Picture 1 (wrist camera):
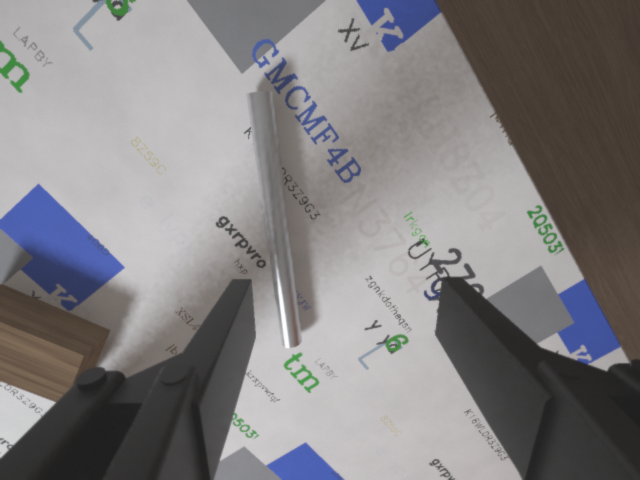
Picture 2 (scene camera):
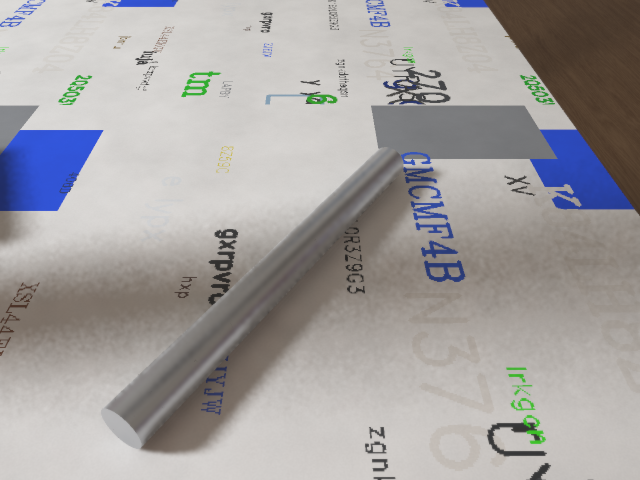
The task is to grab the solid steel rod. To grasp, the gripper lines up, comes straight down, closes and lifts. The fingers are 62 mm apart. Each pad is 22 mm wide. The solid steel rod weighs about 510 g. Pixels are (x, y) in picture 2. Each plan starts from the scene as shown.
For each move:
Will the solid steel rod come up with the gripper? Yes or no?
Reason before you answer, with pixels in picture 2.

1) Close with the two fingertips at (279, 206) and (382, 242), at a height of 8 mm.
Way in: clear.
The fingers overlap it by 12 mm from their tips.
Width at the pads: 20 mm
Once gripped, the pads press on it head-on.
Weight: about 510 g
Center of mass: (288, 261), 39 mm horizontally from the middle of where it's gripped
The pads can hold that.
Answer: Yes

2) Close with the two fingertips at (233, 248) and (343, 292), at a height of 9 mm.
Way in: clear.
The fingers overlap it by 11 mm from their tips.
Width at the pads: 20 mm
Once gripped, the pads press on it head-on.
Weight: about 510 g
Center of mass: (288, 261), 4 mm horizontally from the middle of where it's gripped
The pads can hold that.
Answer: Yes

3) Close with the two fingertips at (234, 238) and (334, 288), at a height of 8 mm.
Way in: clear.
The fingers overlap it by 12 mm from their tips.
Width at the pads: 20 mm
Once gripped, the pads press on it head-on.
Weight: about 510 g
Center of mass: (288, 261), 0 mm horizontally from the middle of where it's gripped
The pads can hold that.
Answer: Yes
